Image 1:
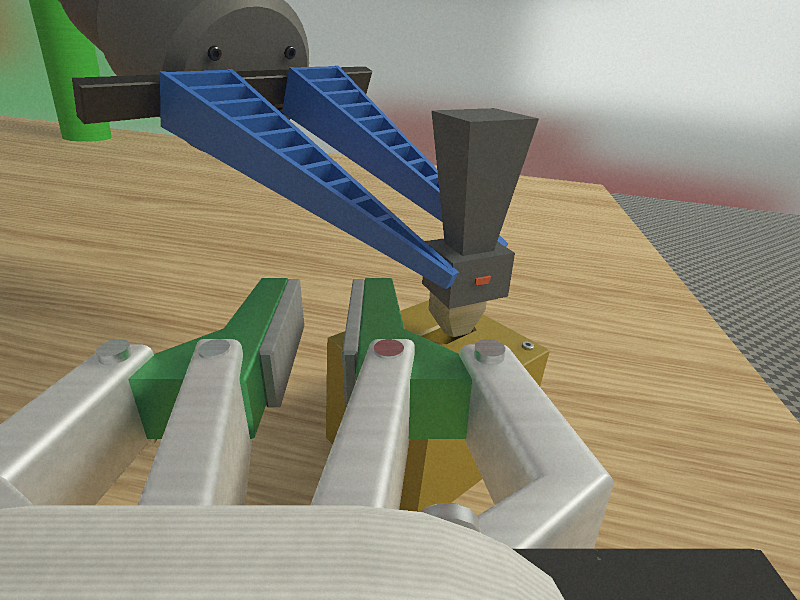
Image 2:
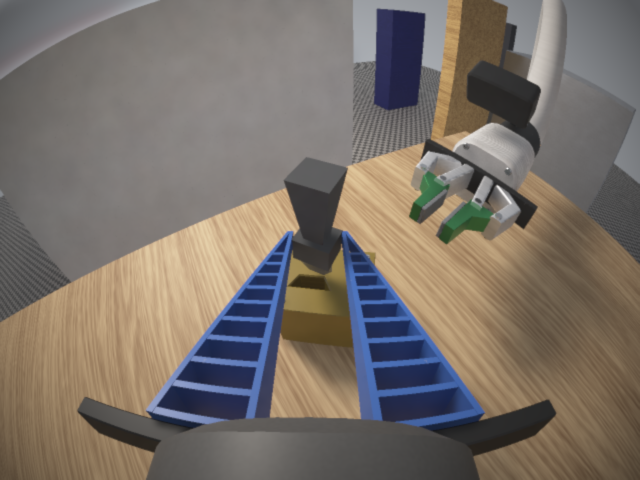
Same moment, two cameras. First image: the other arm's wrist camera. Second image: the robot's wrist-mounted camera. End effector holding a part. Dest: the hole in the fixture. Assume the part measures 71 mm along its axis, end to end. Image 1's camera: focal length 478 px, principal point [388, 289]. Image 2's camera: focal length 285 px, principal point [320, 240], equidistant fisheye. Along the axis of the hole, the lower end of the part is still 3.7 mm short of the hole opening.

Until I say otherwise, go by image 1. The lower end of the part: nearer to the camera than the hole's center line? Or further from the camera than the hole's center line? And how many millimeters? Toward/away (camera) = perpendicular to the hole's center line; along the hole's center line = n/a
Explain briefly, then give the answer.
Image 1: tip at [459, 332], hole at [451, 330]
Image 2: tip at [317, 270], hole at [310, 281]
Let g be the gap along the axis, d the offset away from image 1's camera, and s the offset to the right in image 1
s ≈ 3.0 mm
In image 1 it looks -0.3 mm out along the axis: 0.86 g + 0.51 d - 0.01 s = -0.3
In image 2 it looks 5.1 mm across the axis (right is positive): -0.93 d - 0.38 s = 5.1
Solving: g = 3.7 mm, d = -6.7 mm
So: 6.7 mm nearer
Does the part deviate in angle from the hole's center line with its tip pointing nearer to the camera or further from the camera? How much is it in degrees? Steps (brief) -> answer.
Tip at [459, 332]
50 mm back along its center line: [475, 188]
If it were straight, that would be at [483, 188]
The difference has a component of 1.1 px nearer to the camera
At about 0.85 px/mm, that's 1.1 / 0.85 = 1.3 mm
Its rear end leans asin(1.3 / 50) = 1° that way, so its tip points further from the camera
So: 1 degree further
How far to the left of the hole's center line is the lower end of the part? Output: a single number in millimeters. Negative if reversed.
-3.0
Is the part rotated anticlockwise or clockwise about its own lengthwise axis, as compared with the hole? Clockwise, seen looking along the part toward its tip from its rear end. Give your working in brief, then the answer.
Across its tip, its midline runs from [447, 335] to [471, 329]
Matched to the hole, that would run from [449, 337] to [468, 328]
So it's rolled about 17° clockwise
So: Clockwise
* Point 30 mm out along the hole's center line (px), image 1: [462, 253]
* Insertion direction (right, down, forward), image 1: [-0.07, 0.89, 0.45]
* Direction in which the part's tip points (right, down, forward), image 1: [-0.02, 0.88, 0.47]
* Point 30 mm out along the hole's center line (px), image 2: [306, 249]
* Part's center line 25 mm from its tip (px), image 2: [317, 243]
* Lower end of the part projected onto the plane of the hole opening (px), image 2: [317, 273]
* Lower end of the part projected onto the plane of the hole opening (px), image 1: [457, 341]
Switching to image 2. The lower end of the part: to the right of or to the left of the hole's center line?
Right
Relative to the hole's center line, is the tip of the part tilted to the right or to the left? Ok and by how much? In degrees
2 degrees left
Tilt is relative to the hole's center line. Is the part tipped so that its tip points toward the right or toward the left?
Its tip points toward the left.
